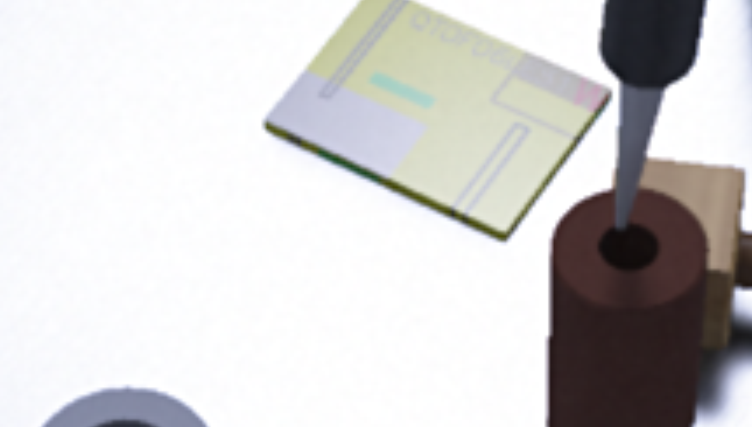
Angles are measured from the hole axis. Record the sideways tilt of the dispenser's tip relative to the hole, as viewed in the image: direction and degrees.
Left, 3°

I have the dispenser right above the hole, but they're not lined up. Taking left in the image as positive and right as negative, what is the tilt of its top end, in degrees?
-3°

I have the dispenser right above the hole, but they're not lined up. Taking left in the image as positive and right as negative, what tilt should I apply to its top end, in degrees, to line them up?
3°

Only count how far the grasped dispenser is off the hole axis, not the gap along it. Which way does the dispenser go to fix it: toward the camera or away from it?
Toward the camera, 2.5 mm.

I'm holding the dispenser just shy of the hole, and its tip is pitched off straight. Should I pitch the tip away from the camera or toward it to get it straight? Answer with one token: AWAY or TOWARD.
TOWARD

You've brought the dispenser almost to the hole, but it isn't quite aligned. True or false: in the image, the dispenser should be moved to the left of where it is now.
False
